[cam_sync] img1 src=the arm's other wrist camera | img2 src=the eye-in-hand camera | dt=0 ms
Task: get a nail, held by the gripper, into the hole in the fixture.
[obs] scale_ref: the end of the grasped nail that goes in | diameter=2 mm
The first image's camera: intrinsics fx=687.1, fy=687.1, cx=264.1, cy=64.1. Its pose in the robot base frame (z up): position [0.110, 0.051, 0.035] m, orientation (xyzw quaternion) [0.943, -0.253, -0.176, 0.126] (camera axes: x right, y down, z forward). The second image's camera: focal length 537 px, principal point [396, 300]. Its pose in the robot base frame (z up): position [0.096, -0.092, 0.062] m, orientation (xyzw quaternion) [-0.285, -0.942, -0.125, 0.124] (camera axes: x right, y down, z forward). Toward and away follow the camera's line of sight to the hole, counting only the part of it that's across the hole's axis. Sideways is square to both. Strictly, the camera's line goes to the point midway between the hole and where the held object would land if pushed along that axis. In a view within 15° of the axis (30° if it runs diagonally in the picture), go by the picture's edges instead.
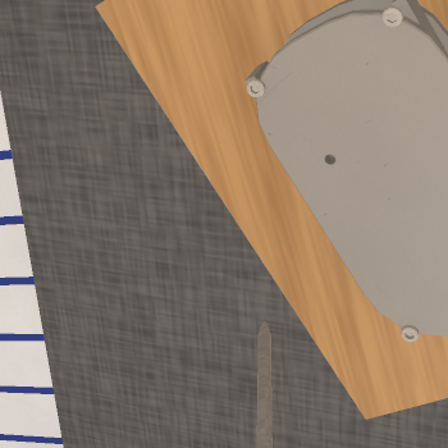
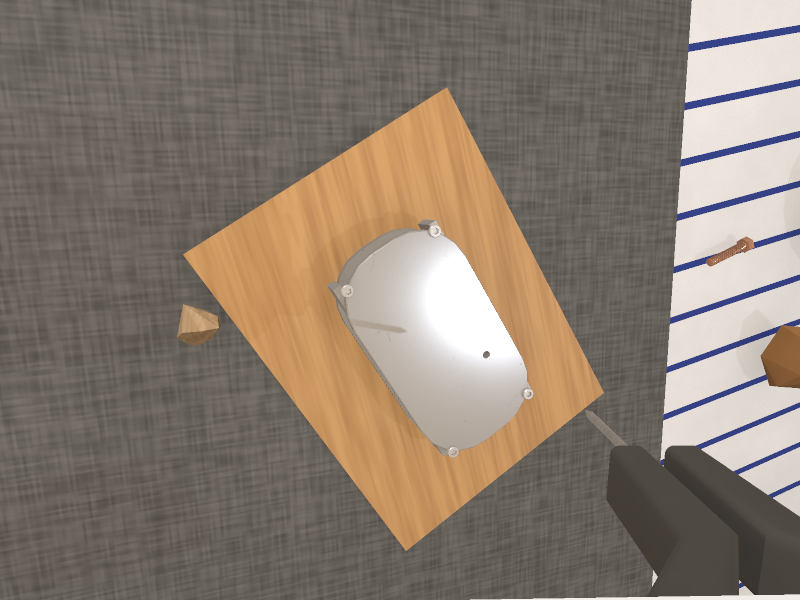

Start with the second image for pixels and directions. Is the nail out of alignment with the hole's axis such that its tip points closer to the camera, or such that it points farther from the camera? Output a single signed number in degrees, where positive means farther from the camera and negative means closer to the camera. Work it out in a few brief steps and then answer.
Tip at [585, 410]
10 mm back along its center line: [601, 425]
If it were straight, that would be at [611, 425]
The difference has a component of 7.3 px closer to the camera
At about 3.17 px/mm, that's 7.3 / 3.17 = 2.3 mm
Its rear end leans asin(2.3 / 10) = 13° that way, so its tip points farther from the camera
Answer: 13
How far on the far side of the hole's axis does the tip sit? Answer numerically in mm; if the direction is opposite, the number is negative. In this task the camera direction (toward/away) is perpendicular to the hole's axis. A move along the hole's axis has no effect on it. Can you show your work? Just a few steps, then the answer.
The second image: tip at [585, 410], hole at [486, 354]
The first image: tip at [264, 321], hole at [329, 159]
Let g be the gap along the axis, d the offset away from the second image's camera, and s the offset downward in the second image
s ≈ 0.0 mm
In the second image it looks 29.6 mm out along the axis: 0.52 g + 0.85 d = 29.6
In the first image it looks 27.6 mm out along the axis: 0.49 g - 0.19 d - 0.85 s = 27.6
Solving: g = 56.4 mm, d = 0.3 mm
Answer: 0.3
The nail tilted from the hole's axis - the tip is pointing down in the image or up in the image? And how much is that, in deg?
Up, 8 degrees
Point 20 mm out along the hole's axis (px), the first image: [312, 203]
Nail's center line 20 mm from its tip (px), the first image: [264, 426]
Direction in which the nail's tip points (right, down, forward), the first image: [0.00, -0.34, 0.94]
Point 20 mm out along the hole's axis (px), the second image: [514, 370]
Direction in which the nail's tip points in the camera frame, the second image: [-0.04, -0.17, 0.98]
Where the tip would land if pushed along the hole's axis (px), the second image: [486, 354]
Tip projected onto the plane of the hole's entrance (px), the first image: [329, 159]
